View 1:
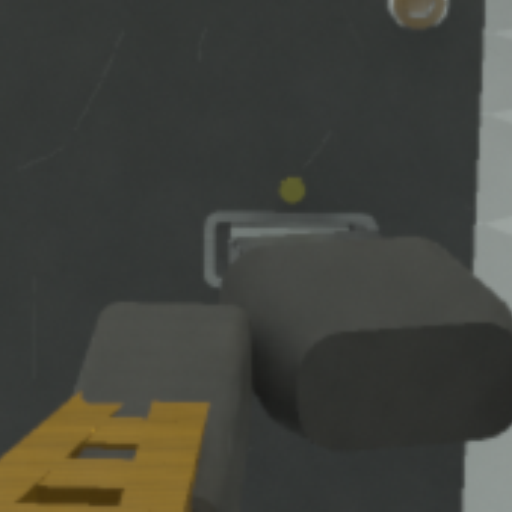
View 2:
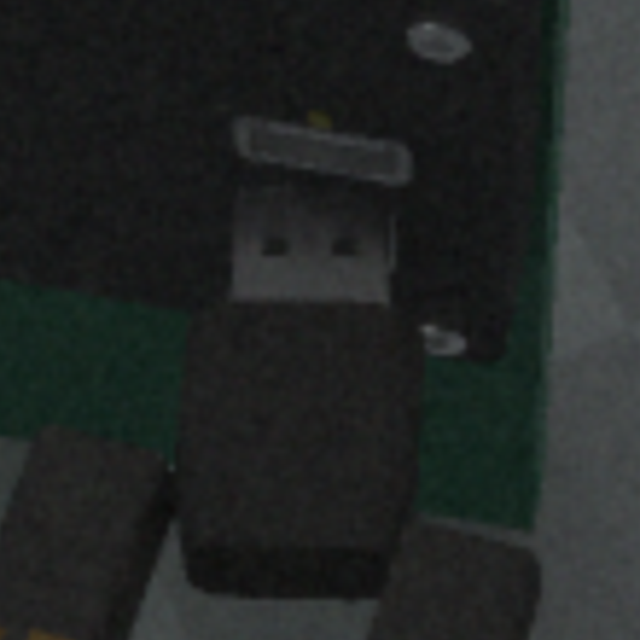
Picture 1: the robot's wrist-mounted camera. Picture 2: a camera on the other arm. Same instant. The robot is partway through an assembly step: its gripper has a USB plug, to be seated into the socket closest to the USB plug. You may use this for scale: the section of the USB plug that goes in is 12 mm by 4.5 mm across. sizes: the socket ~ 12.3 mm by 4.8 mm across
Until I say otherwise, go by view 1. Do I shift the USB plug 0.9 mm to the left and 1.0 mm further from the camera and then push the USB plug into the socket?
No. Swing the USB plug's tail end 9.9 deg to the left and 5.4 deg further from the camera, pivoting on its tip. Then make that move, and slide it straight in.
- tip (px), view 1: (303, 261)
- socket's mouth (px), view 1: (290, 250)
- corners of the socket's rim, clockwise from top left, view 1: (215, 221), (366, 223), (364, 279), (213, 277)
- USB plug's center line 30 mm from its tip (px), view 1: (401, 373)
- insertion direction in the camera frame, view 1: [-0.03, -0.15, 0.99]
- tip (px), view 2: (316, 203)
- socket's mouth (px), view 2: (322, 150)
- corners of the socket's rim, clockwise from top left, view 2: (244, 122), (398, 148), (399, 178), (247, 152)
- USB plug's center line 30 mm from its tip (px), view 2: (291, 537)
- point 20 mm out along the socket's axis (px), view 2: (267, 374)
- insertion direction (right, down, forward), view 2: [0.20, -0.85, 0.49]
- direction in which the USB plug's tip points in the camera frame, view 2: [0.04, -0.80, 0.60]
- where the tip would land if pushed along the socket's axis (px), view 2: (330, 144)
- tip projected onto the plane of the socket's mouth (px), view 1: (299, 237)

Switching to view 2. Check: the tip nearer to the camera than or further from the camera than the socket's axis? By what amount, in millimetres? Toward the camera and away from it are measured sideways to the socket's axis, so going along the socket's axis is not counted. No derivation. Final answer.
nearer, 1.3 mm

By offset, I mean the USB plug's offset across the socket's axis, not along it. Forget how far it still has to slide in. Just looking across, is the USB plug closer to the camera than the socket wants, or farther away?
closer

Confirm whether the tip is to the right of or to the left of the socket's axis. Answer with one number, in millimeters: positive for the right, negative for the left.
0.5

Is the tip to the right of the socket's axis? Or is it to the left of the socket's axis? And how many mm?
right, 0.5 mm
